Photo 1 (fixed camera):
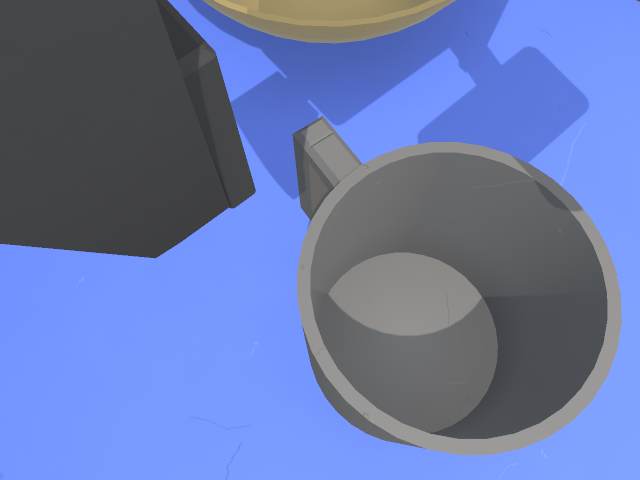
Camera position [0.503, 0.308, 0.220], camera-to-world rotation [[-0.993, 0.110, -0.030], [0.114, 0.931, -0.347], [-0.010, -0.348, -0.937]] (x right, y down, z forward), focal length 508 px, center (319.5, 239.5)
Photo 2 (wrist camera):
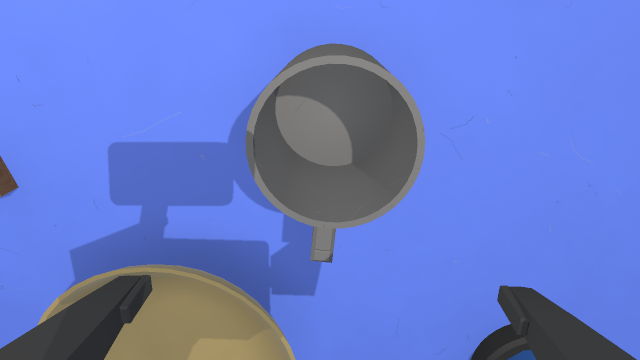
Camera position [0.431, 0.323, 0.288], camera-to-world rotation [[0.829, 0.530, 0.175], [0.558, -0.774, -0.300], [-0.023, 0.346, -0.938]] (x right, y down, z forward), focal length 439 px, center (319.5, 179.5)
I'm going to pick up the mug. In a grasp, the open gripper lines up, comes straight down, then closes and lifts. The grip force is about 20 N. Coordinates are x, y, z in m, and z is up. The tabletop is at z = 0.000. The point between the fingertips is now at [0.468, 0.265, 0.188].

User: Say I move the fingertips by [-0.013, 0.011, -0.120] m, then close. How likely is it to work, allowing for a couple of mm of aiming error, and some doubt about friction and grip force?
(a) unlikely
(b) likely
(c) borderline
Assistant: a

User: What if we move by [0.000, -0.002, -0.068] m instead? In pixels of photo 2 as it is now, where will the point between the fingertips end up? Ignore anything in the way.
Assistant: [323, 196]

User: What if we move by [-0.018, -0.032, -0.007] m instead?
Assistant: [214, 319]
